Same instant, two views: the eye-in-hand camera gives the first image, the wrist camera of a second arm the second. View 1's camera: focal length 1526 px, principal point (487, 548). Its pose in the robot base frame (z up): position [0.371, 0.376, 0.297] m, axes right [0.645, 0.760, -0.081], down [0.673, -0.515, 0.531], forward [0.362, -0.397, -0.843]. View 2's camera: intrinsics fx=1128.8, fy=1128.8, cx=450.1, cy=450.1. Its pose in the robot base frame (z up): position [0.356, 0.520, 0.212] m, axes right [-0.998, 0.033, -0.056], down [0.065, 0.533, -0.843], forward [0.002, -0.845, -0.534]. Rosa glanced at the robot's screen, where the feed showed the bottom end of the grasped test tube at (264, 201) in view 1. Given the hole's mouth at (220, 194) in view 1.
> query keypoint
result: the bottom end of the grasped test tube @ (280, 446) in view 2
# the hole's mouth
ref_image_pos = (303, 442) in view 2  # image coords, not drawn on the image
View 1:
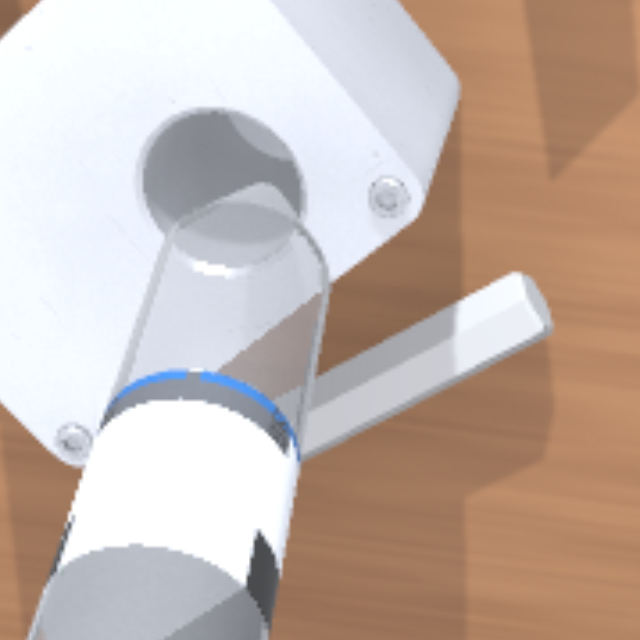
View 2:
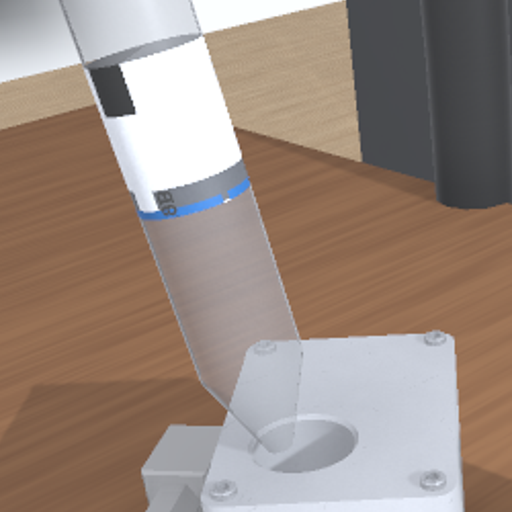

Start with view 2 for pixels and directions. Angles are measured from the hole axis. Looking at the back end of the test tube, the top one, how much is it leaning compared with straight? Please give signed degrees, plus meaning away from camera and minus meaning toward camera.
+5°

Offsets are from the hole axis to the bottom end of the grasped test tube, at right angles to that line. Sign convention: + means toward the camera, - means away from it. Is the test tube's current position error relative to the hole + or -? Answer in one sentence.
The error is +.

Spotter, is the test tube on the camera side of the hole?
Yes

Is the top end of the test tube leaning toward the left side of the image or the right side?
Left side

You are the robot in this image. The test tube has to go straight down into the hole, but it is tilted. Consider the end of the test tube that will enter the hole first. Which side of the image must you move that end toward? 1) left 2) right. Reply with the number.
1

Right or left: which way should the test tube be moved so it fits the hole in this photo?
right

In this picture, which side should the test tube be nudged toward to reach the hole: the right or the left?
It should be nudged toward the right.

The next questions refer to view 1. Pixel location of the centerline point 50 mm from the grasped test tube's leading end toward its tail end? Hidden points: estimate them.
(216, 386)

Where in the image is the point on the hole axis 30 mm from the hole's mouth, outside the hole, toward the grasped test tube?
(173, 263)

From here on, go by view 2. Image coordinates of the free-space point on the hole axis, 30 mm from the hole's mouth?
(287, 336)

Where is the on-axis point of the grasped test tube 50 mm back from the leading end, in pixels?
(215, 258)

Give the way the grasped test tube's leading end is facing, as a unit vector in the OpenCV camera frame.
[0.22, 0.85, 0.47]

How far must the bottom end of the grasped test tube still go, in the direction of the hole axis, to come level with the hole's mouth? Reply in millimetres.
3 mm

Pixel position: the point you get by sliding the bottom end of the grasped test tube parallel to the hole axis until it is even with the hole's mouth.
(281, 456)

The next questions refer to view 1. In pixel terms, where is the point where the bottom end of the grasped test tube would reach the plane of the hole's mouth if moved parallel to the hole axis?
(267, 195)

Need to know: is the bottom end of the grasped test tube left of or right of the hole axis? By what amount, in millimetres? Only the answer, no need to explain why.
Right, 8 mm
